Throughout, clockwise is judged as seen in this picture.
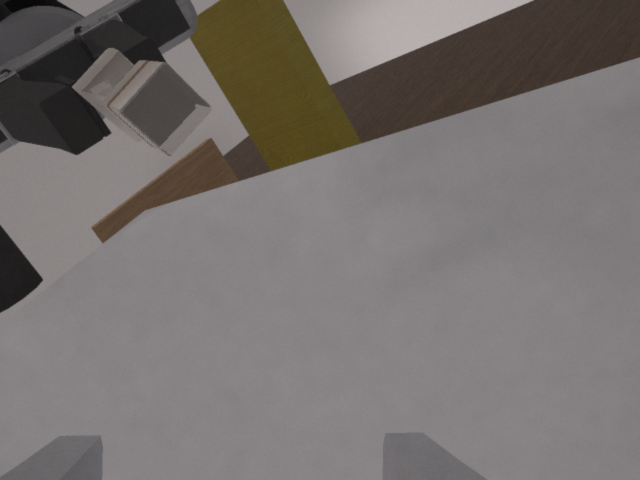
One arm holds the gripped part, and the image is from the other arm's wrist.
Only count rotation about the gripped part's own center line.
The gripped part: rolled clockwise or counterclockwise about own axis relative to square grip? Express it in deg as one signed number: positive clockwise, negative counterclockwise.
-15

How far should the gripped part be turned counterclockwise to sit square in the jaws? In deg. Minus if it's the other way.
-15
